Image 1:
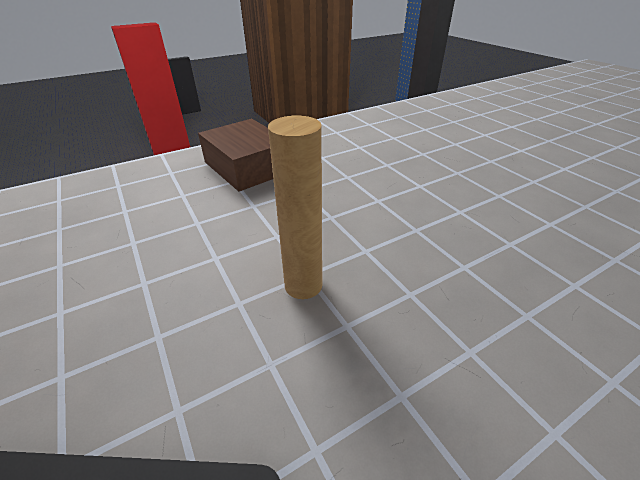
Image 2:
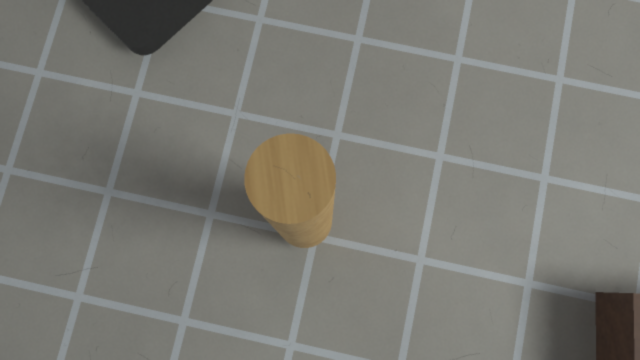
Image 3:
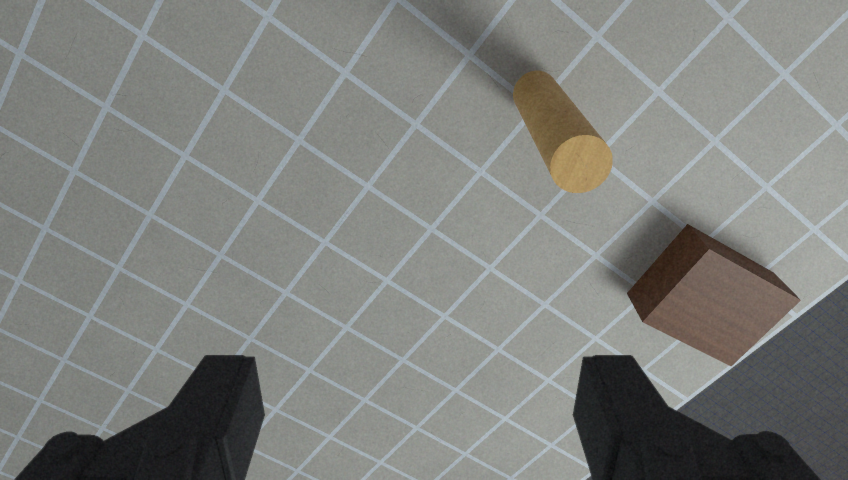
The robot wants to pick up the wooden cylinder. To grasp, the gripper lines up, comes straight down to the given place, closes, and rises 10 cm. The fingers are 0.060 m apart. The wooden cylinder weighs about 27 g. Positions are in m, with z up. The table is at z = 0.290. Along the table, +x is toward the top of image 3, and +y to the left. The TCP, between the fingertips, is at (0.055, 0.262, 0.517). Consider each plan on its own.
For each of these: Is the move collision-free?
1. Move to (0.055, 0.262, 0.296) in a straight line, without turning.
No
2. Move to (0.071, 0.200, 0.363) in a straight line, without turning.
Yes
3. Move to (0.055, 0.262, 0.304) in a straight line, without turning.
No
